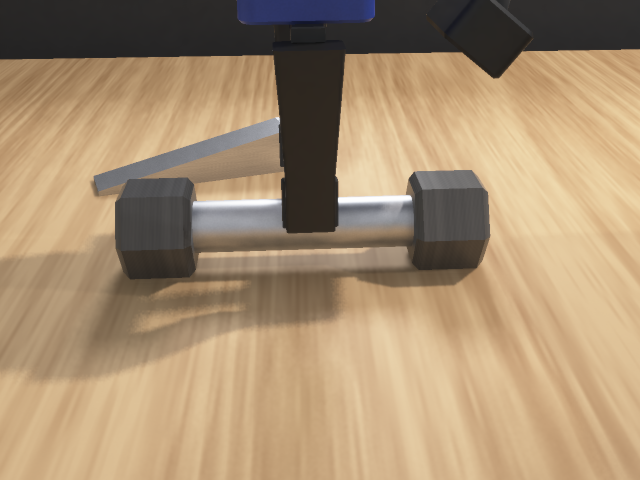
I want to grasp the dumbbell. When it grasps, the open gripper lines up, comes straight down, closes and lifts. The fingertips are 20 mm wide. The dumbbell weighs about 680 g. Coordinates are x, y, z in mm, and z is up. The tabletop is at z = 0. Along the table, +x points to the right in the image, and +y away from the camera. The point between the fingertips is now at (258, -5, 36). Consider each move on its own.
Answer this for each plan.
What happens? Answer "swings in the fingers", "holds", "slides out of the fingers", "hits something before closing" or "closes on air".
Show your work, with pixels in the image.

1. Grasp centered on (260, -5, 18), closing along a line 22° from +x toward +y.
Open fingertips: (241, 240) and (377, 216)
Their height above the table: 18 mm
Way in: a finger hits the dumbbell at (389, 198).
Answer: hits something before closing

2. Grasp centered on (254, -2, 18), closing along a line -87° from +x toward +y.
Open fingertips: (295, 199) and (300, 259)
Their height above the table: 18 mm
Way in: clear.
The fingers overlap it by 14 mm from their tips.
Width at the pads: 24 mm
Once gripped, the pads press on it head-on.
Weight: about 680 g
Center of mass: (303, 223), 2 mm horizontally from the middle of where it's gripped
The pads can hold that.
Answer: holds
